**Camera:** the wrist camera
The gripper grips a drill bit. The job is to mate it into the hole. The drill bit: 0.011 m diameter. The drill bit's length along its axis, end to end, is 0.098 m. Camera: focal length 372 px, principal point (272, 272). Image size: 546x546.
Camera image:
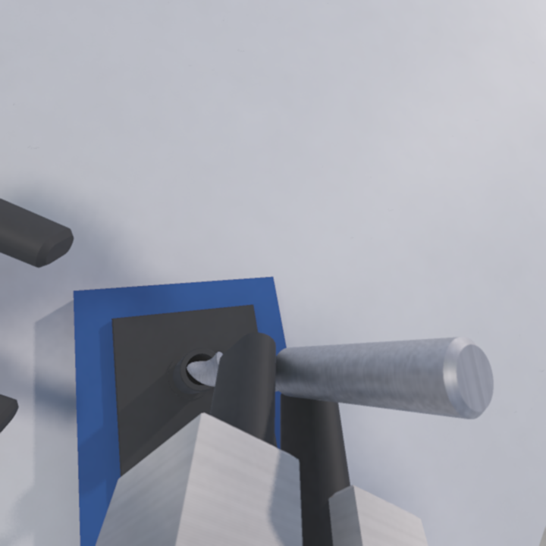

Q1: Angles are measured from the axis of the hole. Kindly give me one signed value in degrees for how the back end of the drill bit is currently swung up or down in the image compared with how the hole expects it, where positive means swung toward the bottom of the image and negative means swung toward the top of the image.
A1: +5°

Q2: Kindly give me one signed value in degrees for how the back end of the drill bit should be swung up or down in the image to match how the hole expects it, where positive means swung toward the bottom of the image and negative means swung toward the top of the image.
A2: -5°

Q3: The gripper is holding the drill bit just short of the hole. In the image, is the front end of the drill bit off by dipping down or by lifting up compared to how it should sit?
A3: up

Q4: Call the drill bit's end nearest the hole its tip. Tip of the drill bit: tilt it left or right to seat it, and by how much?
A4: Right by 13°

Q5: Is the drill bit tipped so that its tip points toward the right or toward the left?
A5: Its tip points toward the left.

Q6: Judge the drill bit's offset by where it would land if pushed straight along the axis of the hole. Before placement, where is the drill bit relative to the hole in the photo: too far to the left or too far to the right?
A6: It's too far to the left.

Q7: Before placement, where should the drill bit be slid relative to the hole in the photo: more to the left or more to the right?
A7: It should be slid more to the right.

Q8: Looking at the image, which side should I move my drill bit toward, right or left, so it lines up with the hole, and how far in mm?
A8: Right, 1 mm
